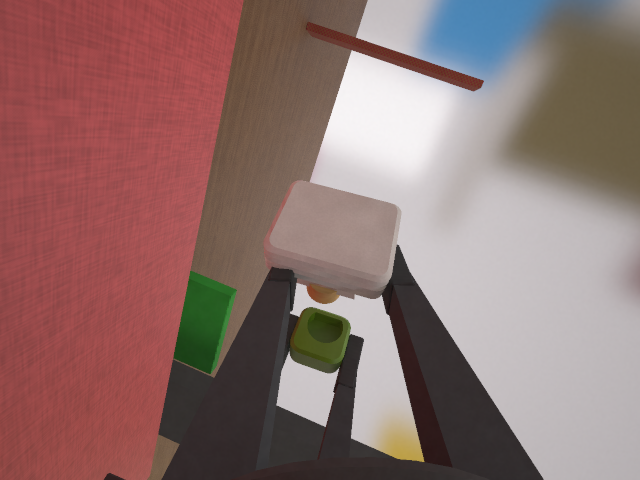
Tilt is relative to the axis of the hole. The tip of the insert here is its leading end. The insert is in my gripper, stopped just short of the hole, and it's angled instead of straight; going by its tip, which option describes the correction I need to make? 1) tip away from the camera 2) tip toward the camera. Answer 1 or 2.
2
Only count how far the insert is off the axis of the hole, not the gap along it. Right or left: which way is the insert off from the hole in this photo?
It's off to the left.
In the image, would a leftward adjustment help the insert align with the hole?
No
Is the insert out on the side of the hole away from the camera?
Yes
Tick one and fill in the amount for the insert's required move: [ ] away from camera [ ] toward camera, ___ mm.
Toward camera, 5.4 mm
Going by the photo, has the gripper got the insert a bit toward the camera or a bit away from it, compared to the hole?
A bit away from the camera, 5.4 mm.
